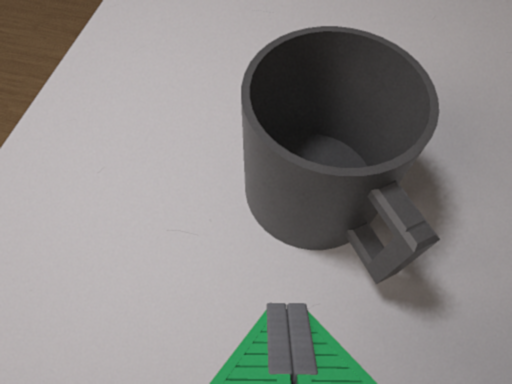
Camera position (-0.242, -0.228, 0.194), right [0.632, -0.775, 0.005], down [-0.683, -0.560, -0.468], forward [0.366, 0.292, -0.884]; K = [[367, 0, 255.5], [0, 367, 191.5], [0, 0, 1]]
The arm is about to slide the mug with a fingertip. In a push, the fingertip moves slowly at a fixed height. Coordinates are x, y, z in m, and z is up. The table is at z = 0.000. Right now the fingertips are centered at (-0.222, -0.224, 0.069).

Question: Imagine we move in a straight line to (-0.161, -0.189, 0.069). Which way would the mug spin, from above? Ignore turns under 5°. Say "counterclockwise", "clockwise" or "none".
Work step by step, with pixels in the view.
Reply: The push goes from (285, 322) to (307, 146).
In the view, it goes mostly up.
The center of mass is at (326, 164). Projected to the push's height, it's at (340, 120).
The push's line passes left of the center of mass.
Pushing up, left of the center of mass, turns it clockwise.
Answer: clockwise

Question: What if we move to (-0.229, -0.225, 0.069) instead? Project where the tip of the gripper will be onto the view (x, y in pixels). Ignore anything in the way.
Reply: (273, 342)

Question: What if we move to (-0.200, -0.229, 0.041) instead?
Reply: (320, 297)
